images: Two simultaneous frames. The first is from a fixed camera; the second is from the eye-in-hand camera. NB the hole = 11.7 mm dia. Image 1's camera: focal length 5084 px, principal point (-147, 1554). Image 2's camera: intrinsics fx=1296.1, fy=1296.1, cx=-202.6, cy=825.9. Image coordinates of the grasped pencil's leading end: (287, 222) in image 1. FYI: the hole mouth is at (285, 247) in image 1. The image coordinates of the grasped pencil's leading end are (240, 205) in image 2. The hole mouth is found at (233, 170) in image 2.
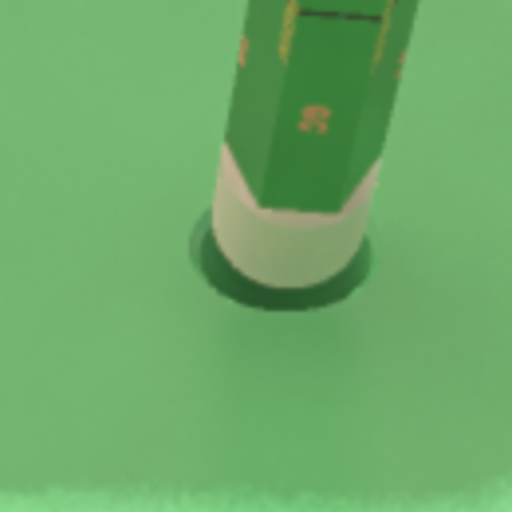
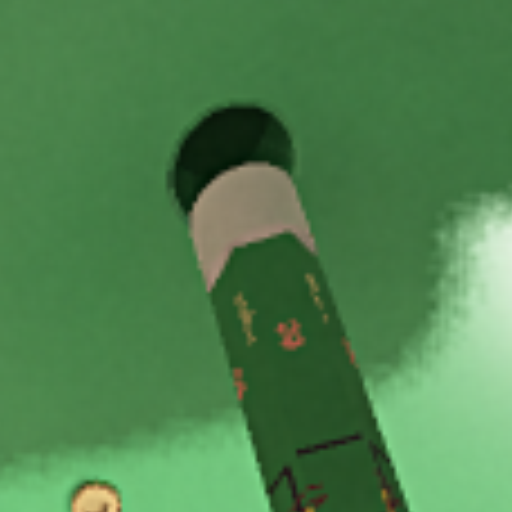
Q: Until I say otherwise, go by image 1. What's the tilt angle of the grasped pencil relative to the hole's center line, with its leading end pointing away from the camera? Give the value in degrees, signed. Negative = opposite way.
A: 26
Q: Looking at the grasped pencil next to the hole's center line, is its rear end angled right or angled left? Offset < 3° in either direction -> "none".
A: right
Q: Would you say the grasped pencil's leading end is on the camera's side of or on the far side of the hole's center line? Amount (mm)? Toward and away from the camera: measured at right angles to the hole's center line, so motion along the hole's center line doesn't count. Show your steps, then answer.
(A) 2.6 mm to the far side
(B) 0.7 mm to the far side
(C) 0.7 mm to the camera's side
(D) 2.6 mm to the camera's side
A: Leading end at (287, 222), hole at (285, 247)
Gap along the axis ≈ 4.2 mm
Pushed straight in, it lands at (285, 272)
Its miss has a component of 25.4 px towards the camera
Scale that way ≈ 9.88 px/mm
Offset = 25.4 / 9.88 = 2.6 mm
So: D
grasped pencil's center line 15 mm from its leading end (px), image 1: (308, 120)
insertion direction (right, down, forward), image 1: [0.04, 0.59, 0.81]
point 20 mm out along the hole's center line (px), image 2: (248, 212)
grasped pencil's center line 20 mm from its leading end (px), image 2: (283, 339)
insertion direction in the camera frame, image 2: [0.20, -0.58, 0.79]
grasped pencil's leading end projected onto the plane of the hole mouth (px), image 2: (237, 197)
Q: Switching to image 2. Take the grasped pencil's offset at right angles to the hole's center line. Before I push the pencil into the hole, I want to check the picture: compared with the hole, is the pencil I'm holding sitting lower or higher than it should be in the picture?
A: lower
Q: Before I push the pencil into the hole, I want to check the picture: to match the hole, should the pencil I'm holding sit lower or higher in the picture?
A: higher
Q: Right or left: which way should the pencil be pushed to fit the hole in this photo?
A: It should be pushed to the left.
